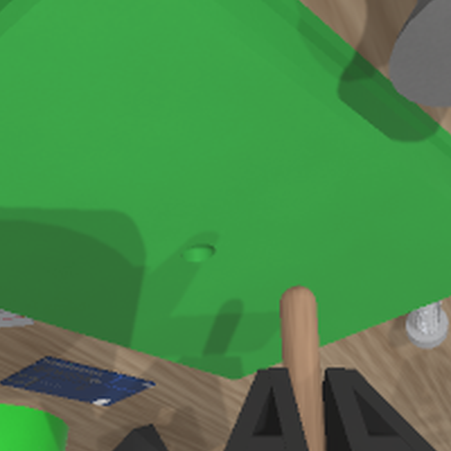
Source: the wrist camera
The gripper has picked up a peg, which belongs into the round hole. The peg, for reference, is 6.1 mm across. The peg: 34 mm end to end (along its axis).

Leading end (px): [296, 287]
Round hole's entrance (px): [198, 253]
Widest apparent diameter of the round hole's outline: 35 px
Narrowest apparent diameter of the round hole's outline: 17 px
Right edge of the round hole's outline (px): [215, 249]
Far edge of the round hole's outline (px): [200, 261]
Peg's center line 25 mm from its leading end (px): [305, 428]
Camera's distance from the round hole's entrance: 18.6 cm
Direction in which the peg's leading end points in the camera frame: [0.00, -0.96, 0.29]
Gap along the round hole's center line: 23.5 mm
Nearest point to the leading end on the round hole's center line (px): [213, 356]
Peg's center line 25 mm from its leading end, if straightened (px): [321, 426]
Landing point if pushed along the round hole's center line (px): [275, 170]
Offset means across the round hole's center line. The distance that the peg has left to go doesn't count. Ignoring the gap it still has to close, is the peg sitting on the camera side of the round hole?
Yes
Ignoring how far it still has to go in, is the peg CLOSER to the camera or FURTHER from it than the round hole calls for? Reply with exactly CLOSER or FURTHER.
CLOSER
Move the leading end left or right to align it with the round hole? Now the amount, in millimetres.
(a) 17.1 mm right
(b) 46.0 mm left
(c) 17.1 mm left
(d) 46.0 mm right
c
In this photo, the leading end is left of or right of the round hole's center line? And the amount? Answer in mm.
Right, 17.1 mm
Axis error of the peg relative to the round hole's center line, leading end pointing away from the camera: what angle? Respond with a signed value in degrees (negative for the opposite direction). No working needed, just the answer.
-1
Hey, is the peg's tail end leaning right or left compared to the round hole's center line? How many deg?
Left, 6°
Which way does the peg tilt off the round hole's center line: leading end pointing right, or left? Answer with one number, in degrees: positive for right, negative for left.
6
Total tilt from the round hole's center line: 6°
